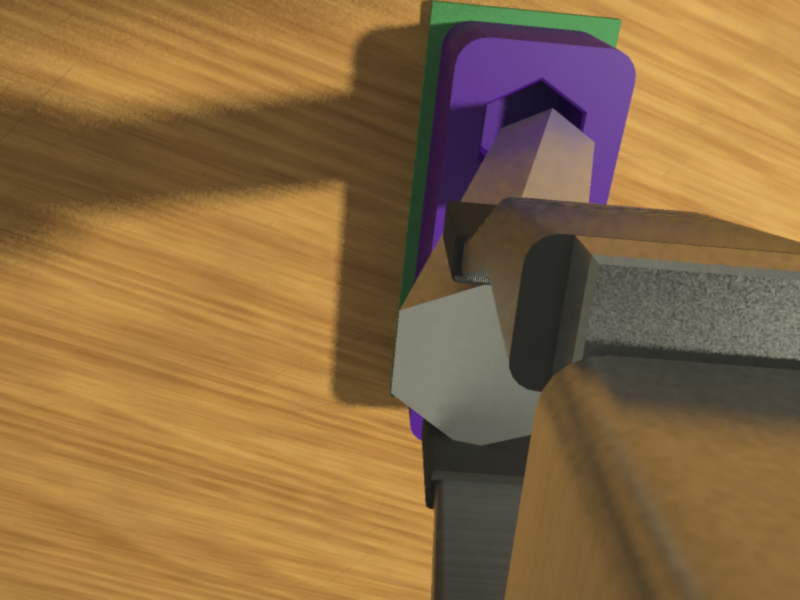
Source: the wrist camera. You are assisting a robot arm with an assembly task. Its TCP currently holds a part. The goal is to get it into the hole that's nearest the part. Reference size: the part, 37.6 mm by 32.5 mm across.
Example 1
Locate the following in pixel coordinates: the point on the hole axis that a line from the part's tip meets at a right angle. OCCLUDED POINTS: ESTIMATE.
[542, 151]
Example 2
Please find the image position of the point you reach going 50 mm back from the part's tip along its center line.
[528, 207]
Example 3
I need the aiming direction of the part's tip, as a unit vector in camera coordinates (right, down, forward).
[0.25, -0.43, 0.87]
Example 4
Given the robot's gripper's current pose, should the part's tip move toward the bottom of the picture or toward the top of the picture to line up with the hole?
up
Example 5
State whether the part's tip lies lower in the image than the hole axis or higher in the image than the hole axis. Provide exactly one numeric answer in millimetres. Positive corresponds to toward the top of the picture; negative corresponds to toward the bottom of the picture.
-3.6
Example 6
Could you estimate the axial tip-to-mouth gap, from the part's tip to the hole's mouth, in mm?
17.9 mm
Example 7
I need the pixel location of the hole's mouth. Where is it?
[531, 137]
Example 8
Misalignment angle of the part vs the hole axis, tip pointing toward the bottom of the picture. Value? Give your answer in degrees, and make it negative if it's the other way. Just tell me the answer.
+1
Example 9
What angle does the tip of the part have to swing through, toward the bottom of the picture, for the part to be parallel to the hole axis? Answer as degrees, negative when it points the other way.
-1
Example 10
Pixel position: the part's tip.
[542, 161]
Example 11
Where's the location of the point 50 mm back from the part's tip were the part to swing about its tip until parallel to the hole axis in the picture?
[580, 211]
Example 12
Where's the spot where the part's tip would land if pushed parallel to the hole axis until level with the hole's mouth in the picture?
[532, 146]
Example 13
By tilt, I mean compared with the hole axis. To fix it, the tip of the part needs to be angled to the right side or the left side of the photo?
It needs to be angled to the left side.
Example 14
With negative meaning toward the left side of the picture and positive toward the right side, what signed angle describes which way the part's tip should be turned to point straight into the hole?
-18°
